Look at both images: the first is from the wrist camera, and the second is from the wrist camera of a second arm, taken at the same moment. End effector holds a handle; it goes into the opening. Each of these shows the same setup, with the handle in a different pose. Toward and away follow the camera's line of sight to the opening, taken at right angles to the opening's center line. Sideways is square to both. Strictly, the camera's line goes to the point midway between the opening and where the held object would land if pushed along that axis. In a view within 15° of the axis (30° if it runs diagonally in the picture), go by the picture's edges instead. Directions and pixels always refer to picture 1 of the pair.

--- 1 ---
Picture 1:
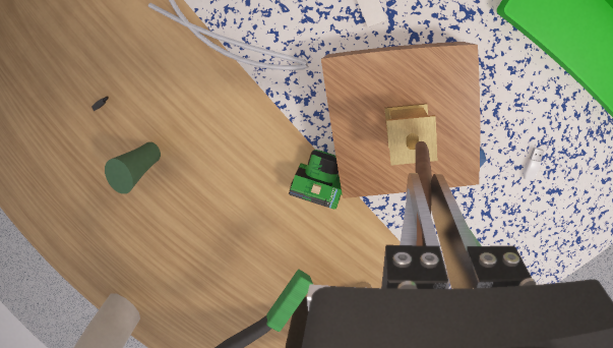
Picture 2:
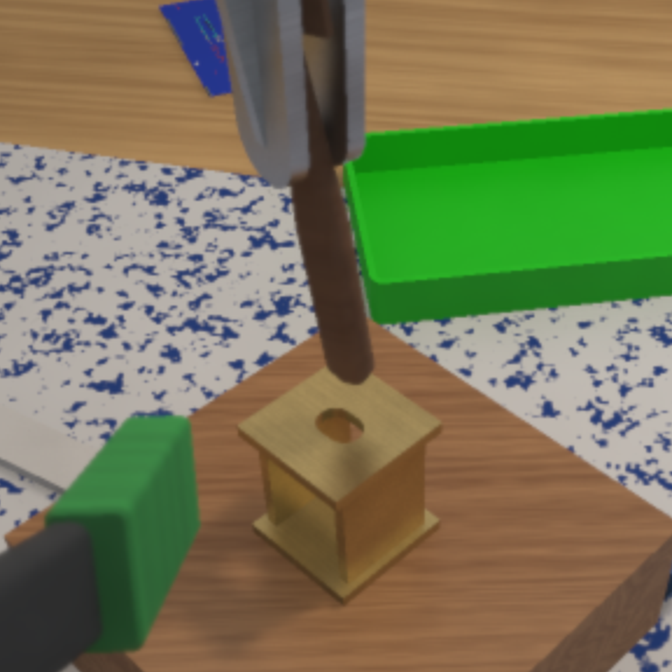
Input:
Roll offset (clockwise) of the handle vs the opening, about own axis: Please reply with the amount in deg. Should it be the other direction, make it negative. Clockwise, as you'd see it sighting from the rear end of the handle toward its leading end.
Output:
-18
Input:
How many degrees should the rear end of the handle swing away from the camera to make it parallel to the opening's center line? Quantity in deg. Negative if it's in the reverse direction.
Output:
3
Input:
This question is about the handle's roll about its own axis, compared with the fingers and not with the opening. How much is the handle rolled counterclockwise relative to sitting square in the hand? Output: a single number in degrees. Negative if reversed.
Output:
27

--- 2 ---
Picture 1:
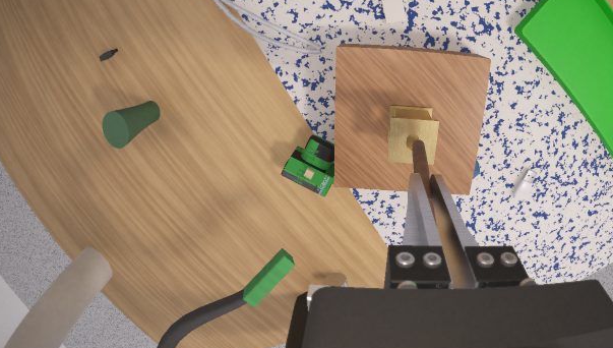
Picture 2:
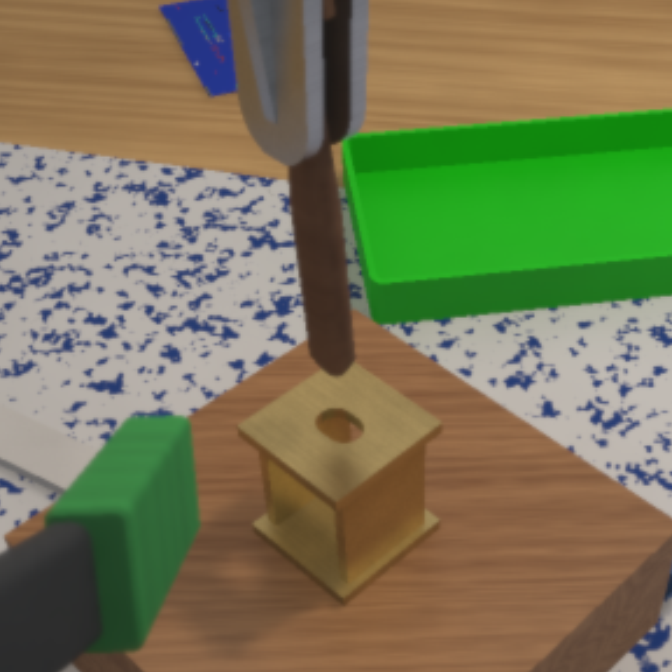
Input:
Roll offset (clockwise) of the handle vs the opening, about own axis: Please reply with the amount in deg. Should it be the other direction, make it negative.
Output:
0
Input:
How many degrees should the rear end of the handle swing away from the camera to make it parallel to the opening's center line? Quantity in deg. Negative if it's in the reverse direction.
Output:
1
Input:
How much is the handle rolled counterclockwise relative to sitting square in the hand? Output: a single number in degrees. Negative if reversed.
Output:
0
